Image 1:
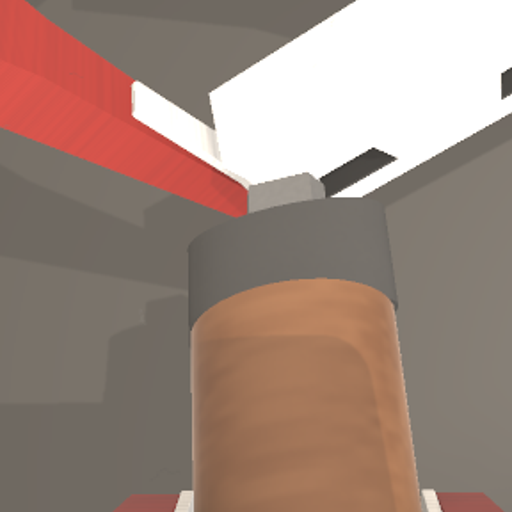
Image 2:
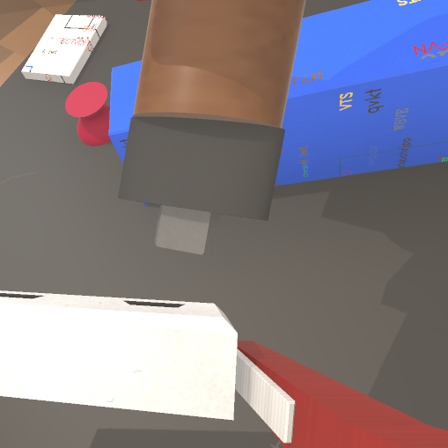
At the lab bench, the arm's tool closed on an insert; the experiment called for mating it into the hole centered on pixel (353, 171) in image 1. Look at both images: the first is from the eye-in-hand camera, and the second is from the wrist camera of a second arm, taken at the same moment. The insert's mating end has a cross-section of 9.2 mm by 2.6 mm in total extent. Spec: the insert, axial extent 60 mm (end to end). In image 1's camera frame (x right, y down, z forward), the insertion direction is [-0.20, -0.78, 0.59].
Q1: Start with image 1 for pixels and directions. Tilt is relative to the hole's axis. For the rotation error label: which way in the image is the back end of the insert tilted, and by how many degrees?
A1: Left, 6.9°
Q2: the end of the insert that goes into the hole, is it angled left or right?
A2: right
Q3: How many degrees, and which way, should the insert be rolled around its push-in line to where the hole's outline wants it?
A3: 15.8° counterclockwise.
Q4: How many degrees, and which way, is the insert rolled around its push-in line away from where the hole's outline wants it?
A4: 15.8° clockwise.
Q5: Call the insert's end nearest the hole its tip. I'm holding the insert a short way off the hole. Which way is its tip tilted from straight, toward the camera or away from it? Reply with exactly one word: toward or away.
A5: toward
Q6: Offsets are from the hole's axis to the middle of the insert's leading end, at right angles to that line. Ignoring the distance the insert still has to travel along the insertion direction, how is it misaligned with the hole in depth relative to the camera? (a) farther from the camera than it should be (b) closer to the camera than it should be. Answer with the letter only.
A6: b
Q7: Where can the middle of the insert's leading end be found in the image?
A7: [281, 185]
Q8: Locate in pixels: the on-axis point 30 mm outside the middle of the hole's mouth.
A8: [408, 360]
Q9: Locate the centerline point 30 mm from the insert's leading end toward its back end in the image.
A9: [299, 420]
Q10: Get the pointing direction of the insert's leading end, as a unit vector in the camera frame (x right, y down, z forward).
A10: [-0.09, -0.83, 0.55]
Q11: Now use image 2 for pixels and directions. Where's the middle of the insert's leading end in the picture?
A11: [181, 250]
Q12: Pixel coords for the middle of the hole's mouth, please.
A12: [153, 304]
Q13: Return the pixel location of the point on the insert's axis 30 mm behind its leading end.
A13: [216, 48]
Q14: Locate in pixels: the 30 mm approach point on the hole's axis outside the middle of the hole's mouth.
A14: [159, 136]
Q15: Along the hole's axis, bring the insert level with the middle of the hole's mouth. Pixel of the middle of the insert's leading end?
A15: [178, 322]
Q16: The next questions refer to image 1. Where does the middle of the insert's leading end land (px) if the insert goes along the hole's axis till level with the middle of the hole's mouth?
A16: [266, 118]
